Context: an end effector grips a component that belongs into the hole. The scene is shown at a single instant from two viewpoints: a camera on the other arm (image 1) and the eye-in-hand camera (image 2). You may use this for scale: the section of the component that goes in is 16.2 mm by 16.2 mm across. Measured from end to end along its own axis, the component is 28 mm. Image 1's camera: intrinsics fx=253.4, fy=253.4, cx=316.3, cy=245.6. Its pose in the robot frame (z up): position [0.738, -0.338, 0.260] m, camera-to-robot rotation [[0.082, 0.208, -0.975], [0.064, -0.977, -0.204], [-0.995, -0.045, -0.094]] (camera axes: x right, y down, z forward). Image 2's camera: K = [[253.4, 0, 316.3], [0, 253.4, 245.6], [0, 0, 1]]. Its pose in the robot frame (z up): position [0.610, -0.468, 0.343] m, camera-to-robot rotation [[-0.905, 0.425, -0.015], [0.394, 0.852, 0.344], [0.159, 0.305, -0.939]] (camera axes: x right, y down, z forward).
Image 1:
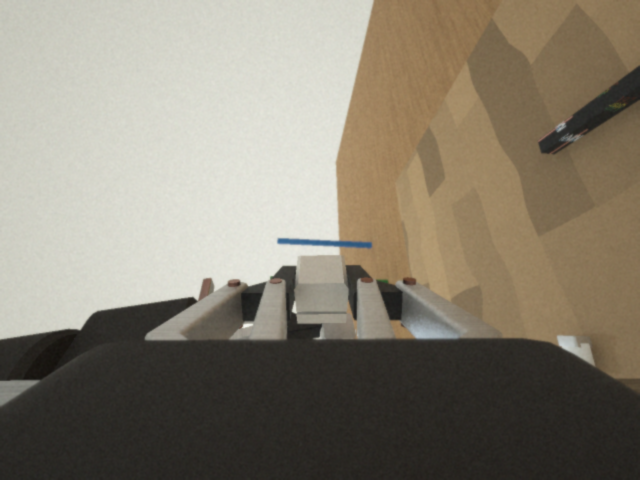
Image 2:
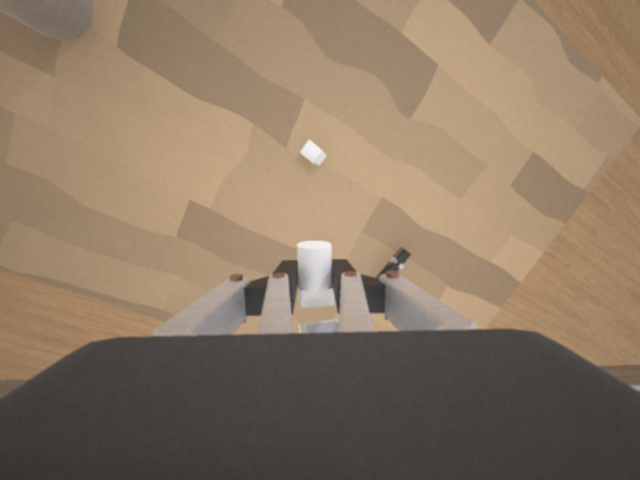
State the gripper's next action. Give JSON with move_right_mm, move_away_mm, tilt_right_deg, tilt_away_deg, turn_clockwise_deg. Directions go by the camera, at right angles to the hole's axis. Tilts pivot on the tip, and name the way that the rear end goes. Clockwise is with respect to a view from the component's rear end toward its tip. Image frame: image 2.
{"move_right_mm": 4.9, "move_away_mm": -7.8, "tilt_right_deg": 0, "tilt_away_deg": 0, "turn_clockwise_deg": -3}

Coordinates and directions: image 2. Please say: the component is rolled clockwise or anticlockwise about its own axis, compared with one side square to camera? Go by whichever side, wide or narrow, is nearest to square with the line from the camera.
anticlockwise

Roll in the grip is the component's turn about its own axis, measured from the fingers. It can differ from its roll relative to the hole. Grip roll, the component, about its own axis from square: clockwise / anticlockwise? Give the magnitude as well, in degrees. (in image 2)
anticlockwise, 8.1°
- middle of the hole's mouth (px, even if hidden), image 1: (321, 305)
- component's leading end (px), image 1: (338, 325)
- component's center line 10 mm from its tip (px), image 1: (337, 337)
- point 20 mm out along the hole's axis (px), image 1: (321, 329)
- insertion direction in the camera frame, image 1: [-0.02, -0.81, -0.58]
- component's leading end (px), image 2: (315, 300)
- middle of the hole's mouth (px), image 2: (325, 332)
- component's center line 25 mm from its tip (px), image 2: (314, 250)
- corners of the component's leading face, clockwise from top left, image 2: (298, 295), (327, 293), (334, 305), (300, 308)
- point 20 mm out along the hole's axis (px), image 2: (325, 291)
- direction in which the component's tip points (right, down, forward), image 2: [0.02, 0.98, 0.20]
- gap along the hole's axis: 12 mm
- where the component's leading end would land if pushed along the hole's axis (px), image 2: (315, 323)
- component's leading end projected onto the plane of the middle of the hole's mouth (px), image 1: (339, 309)
